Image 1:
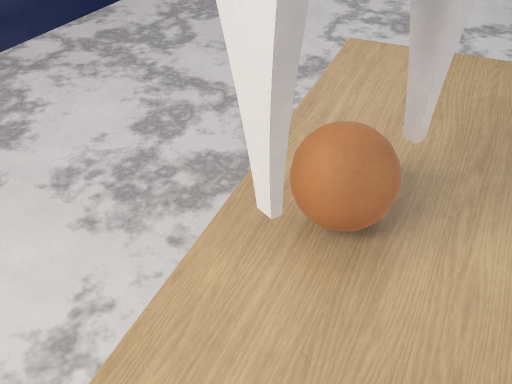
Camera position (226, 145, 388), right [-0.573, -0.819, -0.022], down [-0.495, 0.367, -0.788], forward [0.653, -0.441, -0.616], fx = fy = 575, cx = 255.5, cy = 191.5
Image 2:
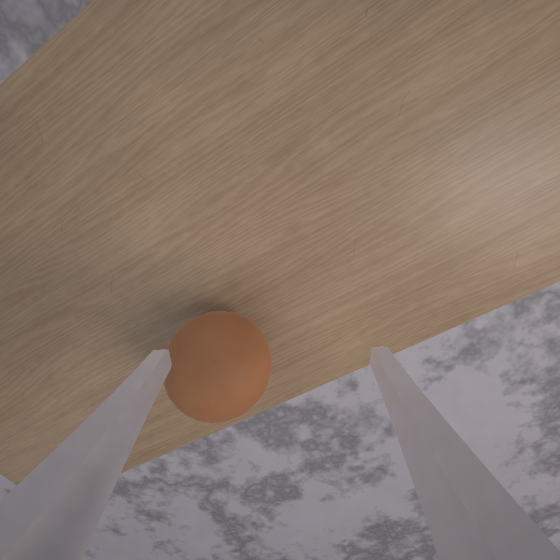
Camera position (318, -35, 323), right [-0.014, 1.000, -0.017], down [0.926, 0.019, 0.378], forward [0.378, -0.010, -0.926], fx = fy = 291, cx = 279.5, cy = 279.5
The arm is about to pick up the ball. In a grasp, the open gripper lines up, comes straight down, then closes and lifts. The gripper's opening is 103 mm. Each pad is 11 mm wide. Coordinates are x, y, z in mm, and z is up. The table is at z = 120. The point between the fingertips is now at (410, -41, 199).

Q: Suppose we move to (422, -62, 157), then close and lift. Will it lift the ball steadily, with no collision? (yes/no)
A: no

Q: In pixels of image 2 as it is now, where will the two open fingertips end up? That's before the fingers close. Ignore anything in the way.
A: (164, 330) and (318, 328)

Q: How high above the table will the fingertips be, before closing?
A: 37 mm

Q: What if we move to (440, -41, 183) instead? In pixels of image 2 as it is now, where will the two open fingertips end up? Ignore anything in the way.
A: (186, 380) and (356, 379)

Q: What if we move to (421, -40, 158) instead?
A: (196, 332) and (352, 329)

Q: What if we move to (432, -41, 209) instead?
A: (168, 403) and (370, 402)

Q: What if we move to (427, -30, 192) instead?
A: (199, 373) and (383, 371)
